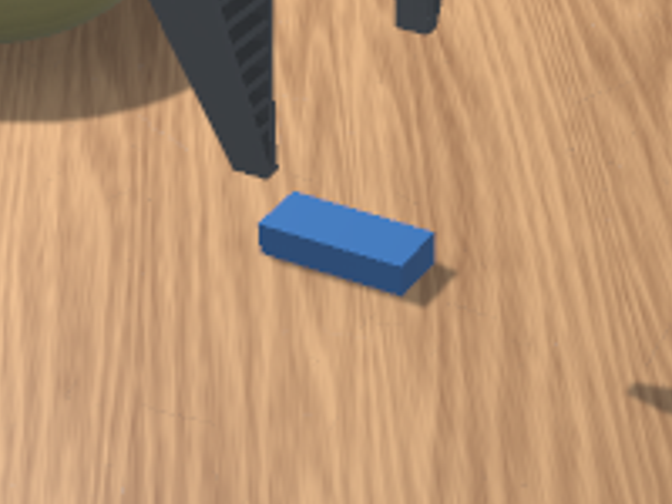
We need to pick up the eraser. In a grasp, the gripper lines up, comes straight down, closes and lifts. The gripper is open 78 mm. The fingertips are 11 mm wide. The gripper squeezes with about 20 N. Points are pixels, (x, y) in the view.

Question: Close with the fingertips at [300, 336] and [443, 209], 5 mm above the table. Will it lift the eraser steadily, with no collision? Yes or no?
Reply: Yes
